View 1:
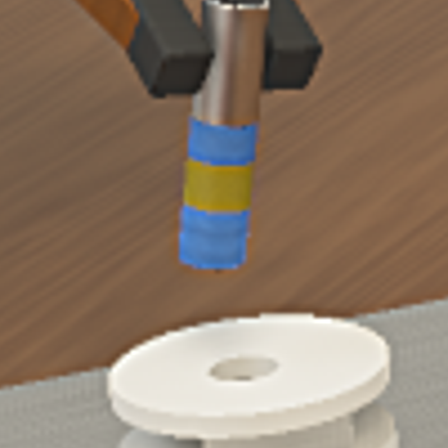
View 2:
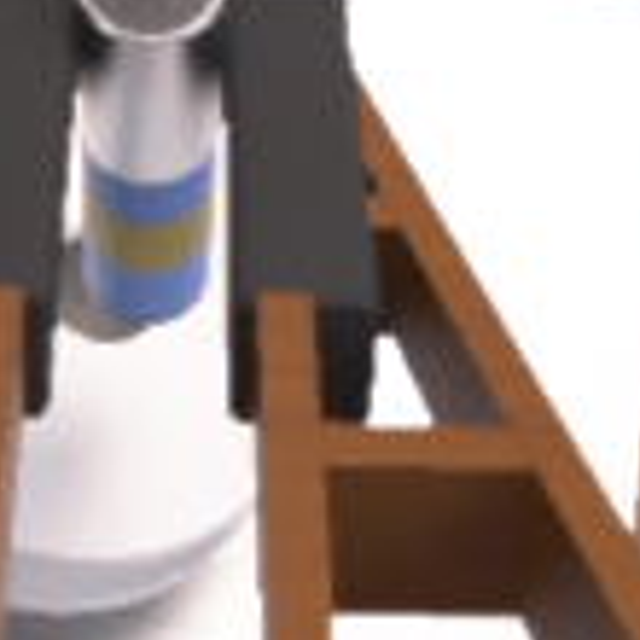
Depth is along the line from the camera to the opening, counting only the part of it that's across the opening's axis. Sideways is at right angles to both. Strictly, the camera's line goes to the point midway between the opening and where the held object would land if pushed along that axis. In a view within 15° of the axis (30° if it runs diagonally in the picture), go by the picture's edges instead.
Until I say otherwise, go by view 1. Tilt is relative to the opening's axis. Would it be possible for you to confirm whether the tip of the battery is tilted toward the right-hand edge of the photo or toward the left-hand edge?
It is tilted toward the left-hand edge.

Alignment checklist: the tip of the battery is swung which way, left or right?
left

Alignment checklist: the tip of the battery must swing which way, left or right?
right

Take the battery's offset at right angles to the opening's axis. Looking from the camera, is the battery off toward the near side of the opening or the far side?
Far side

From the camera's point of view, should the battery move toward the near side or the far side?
Toward the near side.

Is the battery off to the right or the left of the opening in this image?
The left

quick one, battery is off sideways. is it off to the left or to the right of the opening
to the left
